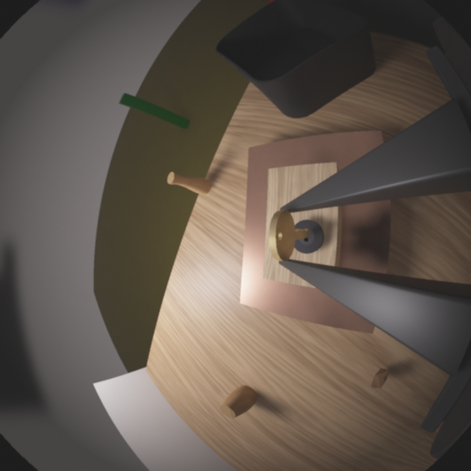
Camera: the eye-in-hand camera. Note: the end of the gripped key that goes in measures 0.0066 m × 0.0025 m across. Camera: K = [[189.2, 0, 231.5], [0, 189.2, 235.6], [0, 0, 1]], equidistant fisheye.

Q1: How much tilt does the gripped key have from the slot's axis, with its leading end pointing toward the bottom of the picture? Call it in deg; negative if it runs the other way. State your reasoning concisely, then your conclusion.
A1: Leading end at [308, 232]
50 mm back along its center line: [281, 235]
If it were straight, that would be at [283, 229]
The difference has a component of 6.5 px toward the bottom of the picture
At about 1.97 px/mm, that's 6.5 / 1.97 = 3.3 mm
Its tail end leans asin(3.3 / 50) = 4° that way, so its leading end points toward the top of the picture
Answer: -4

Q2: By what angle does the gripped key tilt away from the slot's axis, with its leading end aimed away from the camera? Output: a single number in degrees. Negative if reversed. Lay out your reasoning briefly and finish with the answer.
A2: If it were straight, the gripped key would be seen about 15° from end-on
It's seen about 17° from end-on
Its tail end leans 17 - 15 = 2° further from the camera, so its leading end points nearer to the camera
Answer: -2

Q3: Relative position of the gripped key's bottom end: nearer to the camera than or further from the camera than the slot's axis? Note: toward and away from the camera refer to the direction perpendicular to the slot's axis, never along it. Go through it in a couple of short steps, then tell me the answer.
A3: Leading end at [308, 232], slot at [306, 236]
Gap along the axis ≈ 2.0 mm
Pushed straight in, it lands at [309, 232]
Its miss has a component of 2.9 px nearer to the camera
Scale that way ≈ 1.24 px/mm
Offset = 2.9 / 1.24 = 2.3 mm
Answer: nearer

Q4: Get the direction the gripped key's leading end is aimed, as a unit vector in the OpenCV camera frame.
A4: [0.64, -0.05, 0.77]
